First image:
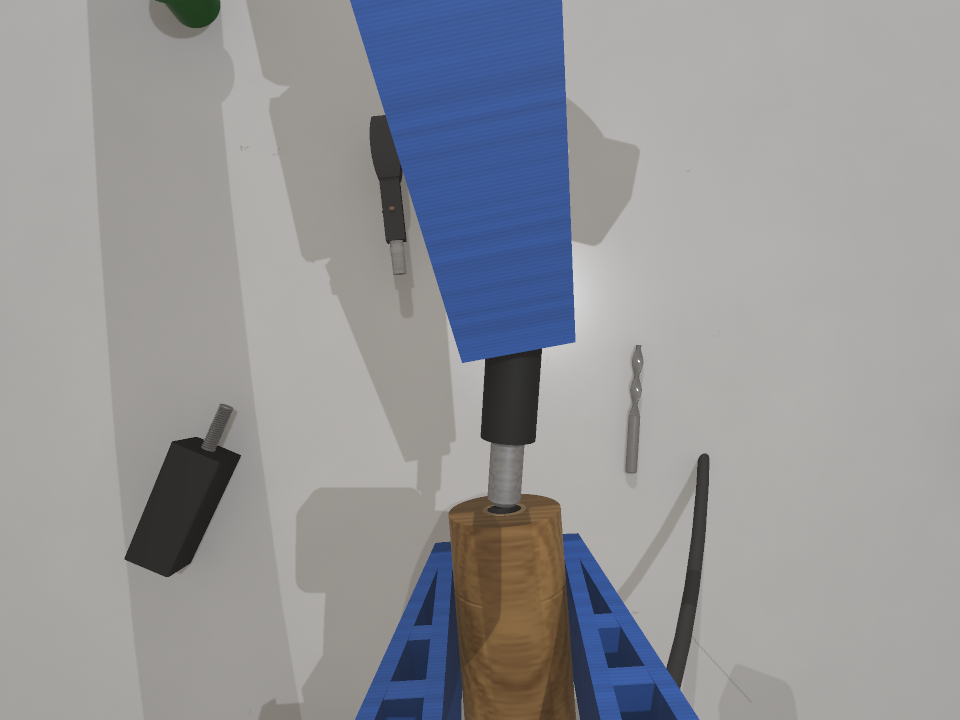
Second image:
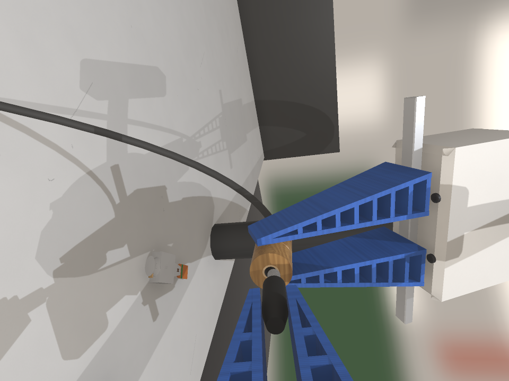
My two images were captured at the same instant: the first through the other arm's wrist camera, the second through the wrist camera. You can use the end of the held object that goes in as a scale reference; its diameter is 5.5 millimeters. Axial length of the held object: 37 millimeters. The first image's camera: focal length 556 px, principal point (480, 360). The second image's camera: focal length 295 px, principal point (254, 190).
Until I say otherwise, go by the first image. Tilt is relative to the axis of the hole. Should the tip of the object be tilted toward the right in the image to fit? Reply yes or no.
yes

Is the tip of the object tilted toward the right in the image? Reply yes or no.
no

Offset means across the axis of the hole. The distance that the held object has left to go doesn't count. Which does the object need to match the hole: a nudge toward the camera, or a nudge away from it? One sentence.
It needs a nudge away from the camera.

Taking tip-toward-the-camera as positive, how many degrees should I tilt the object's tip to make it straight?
4 degrees
